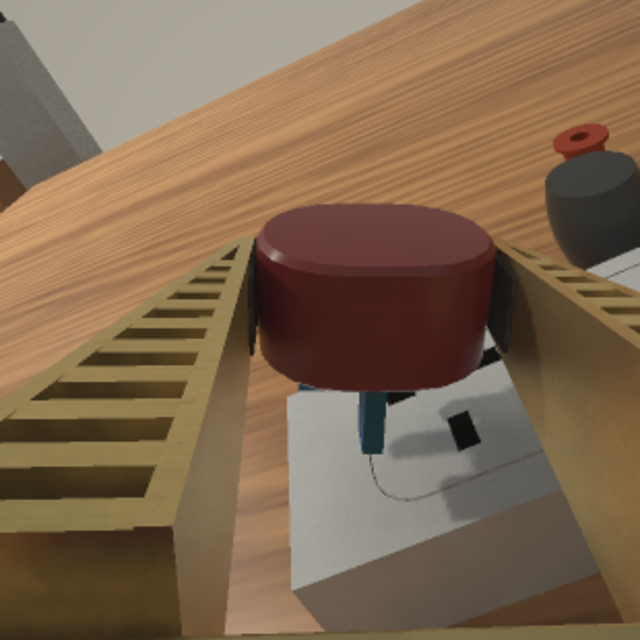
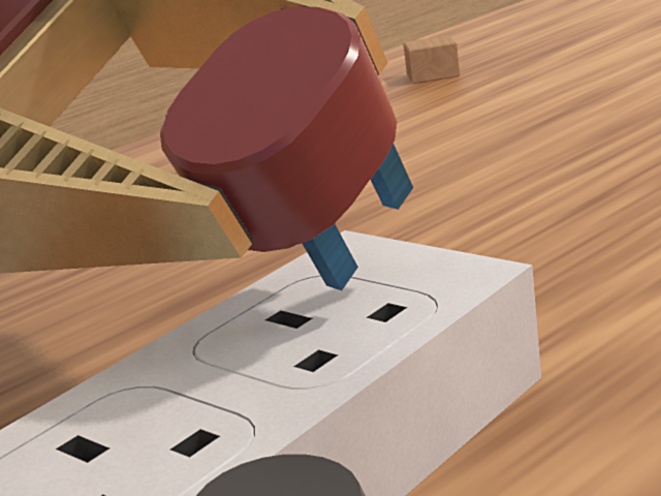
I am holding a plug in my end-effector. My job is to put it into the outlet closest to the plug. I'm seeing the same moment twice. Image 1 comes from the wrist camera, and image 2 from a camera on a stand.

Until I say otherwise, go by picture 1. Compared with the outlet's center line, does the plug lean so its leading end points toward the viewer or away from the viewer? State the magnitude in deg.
0°
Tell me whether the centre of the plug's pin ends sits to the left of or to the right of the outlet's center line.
left
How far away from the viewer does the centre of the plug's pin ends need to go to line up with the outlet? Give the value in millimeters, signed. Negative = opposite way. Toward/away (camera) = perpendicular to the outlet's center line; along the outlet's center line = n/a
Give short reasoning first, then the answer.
Picture 1: leading end at (365, 415), outlet at (453, 404)
Picture 2: leading end at (335, 227), outlet at (316, 326)
Let g be the gap along the axis, d the offset away from picture 1's camera, and s the offset to the right in picture 1
s ≈ -18.0 mm
In picture 1 it looks 5.4 mm out along the axis: 0.69 g + 0.72 d + 0.07 s = 5.4
In picture 2 it looks 19.7 mm out along the axis: 0.9 g - 0.26 d - 0.36 s = 19.7
Solving: g = 13.6 mm, d = -3.8 mm
=> 3.8
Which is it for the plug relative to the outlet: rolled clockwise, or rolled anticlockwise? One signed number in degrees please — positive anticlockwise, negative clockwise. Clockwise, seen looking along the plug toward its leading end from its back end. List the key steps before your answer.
Across its leading end, its midline runs from (298, 415) to (431, 414)
Matched to the outlet, that would run from (298, 416) to (431, 413)
So it's rolled about 1° clockwise
=> -1
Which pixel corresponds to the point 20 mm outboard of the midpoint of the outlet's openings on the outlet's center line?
(421, 341)
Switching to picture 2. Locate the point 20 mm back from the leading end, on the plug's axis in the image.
(300, 162)
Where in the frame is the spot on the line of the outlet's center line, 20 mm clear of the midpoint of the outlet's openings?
(301, 234)
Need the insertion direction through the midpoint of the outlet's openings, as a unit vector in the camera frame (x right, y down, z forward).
[0.14, 0.91, 0.38]
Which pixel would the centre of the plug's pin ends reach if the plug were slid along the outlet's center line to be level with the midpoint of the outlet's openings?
(344, 286)
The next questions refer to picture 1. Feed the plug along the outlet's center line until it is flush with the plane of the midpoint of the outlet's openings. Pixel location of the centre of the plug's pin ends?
(390, 456)
